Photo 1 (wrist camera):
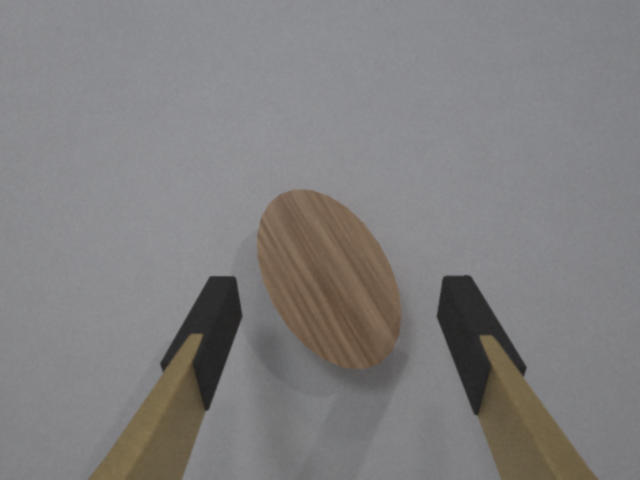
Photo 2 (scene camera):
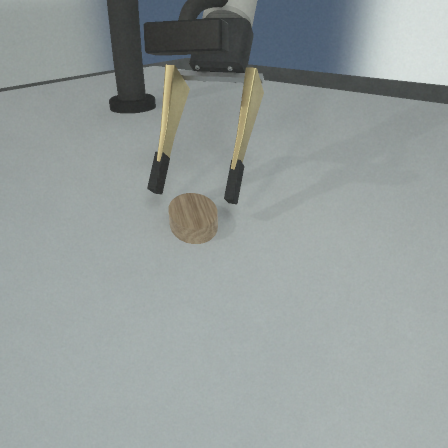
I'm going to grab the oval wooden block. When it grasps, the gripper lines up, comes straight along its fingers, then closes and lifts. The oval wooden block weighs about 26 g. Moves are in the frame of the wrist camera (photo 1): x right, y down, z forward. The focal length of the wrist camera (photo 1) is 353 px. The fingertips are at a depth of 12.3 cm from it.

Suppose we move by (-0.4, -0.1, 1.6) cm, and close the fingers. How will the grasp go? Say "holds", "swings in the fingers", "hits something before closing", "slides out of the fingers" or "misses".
holds

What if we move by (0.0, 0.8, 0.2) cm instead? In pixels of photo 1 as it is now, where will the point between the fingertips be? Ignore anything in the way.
(337, 317)

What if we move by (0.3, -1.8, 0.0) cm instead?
(347, 244)

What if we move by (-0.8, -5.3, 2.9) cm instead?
(316, 162)
